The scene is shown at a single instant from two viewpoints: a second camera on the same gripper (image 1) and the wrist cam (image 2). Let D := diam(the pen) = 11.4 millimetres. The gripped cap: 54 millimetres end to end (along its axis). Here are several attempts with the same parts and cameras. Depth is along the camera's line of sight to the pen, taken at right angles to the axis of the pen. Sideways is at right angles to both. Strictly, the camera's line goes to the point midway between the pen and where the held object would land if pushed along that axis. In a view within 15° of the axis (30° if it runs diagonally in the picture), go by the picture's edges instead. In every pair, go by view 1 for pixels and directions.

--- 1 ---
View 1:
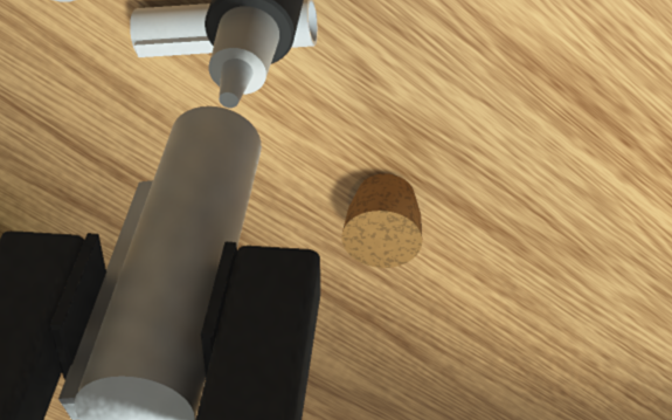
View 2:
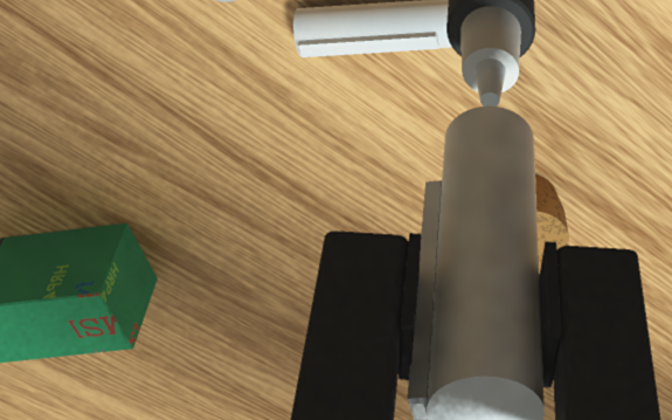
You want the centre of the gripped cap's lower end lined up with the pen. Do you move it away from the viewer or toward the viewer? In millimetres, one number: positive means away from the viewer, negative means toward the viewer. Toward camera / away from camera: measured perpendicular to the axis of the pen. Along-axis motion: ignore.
0
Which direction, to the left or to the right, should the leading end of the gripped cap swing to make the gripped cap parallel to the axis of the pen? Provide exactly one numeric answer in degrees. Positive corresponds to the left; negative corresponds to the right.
0
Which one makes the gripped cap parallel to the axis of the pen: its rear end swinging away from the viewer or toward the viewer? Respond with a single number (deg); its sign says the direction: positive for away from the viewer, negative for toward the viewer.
0

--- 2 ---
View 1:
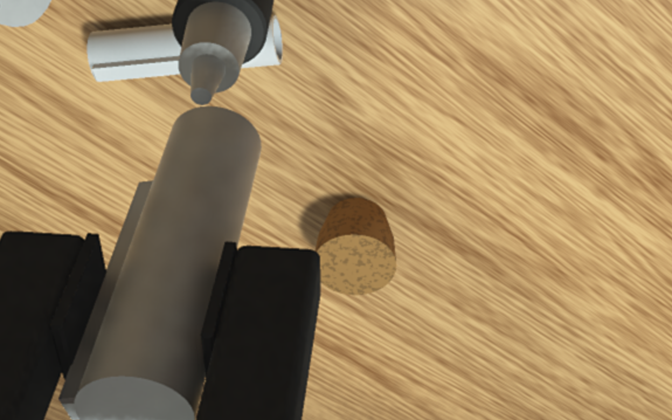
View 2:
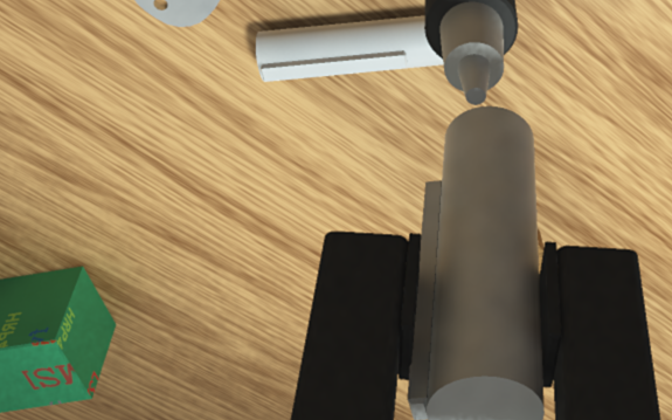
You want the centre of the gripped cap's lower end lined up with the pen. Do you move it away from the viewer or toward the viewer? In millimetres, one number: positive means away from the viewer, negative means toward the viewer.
-6
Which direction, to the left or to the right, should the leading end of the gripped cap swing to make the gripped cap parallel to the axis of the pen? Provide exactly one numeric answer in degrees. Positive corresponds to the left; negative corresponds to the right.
+2
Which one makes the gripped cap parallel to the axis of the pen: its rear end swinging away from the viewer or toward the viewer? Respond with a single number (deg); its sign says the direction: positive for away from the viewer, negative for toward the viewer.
-4
